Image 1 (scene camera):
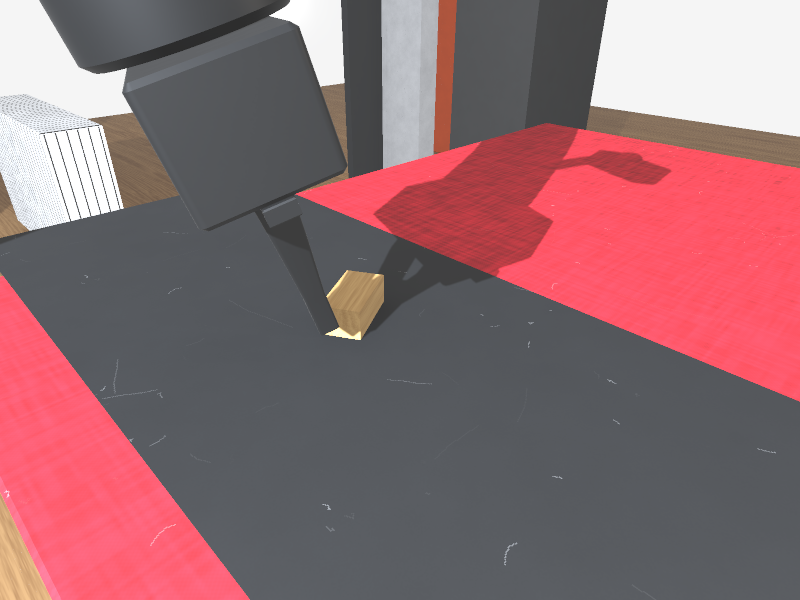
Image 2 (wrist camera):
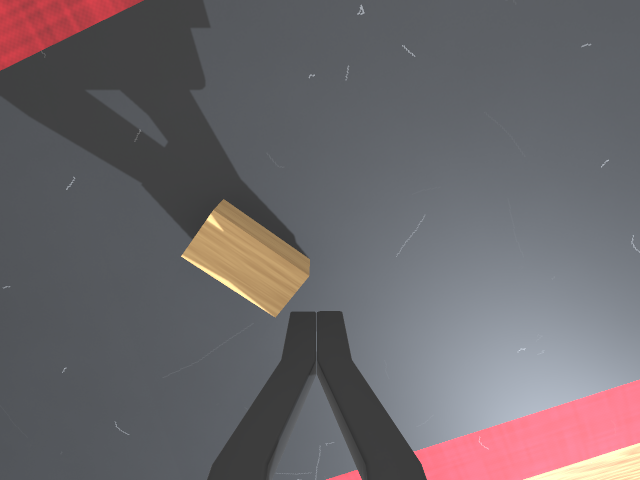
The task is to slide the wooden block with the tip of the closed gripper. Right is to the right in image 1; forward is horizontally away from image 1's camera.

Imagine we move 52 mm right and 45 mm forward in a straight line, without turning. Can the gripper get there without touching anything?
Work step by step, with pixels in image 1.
Path of the gripper's tip: (324, 321) to (431, 277)
Height above the table: 17 mm to 17 mm
After 7 mm, a finger hits the wooden block at (329, 307).
Answer: No.
